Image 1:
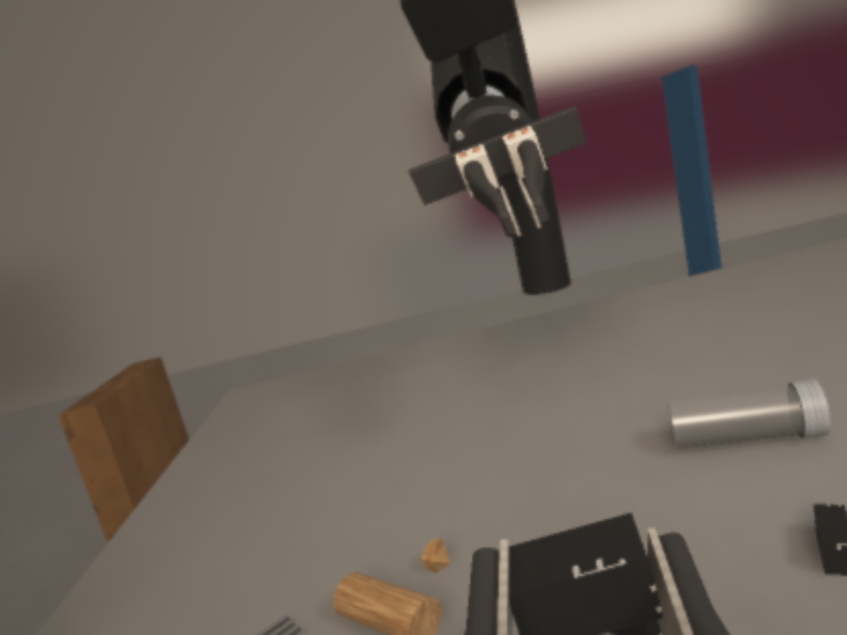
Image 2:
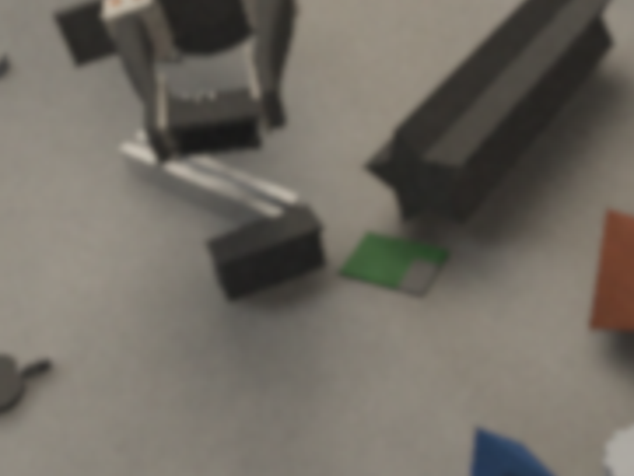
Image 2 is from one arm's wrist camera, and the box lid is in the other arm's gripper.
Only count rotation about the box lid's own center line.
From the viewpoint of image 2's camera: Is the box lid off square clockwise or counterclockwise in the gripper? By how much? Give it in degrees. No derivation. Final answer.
12° clockwise
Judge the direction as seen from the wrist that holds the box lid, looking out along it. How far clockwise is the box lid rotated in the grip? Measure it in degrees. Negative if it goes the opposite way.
-12
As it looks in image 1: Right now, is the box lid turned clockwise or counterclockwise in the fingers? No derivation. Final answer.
counterclockwise
